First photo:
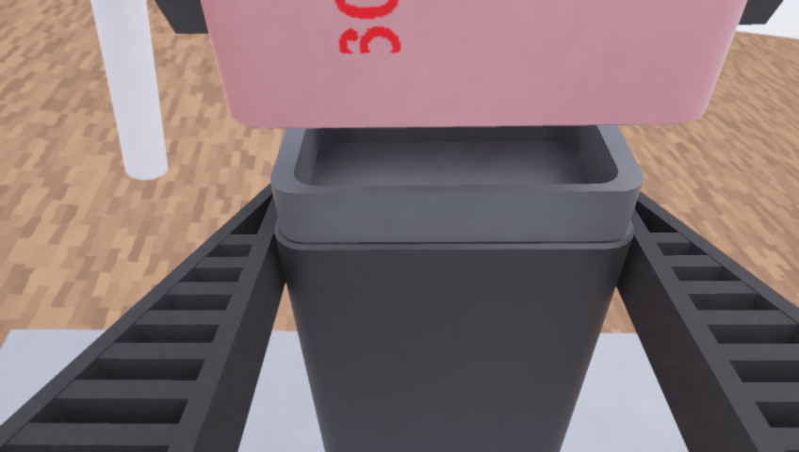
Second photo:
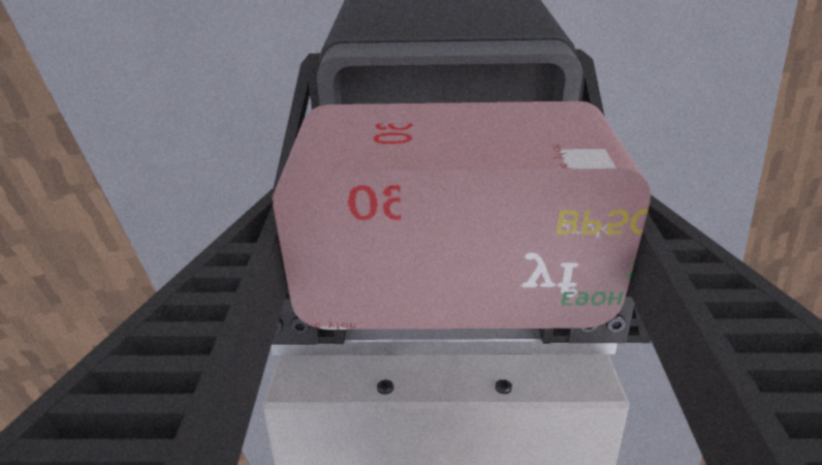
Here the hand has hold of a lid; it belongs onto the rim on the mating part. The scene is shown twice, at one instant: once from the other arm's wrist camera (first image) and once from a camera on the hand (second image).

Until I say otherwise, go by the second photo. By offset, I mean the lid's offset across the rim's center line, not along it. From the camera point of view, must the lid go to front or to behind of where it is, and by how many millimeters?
To front, 5.6 mm
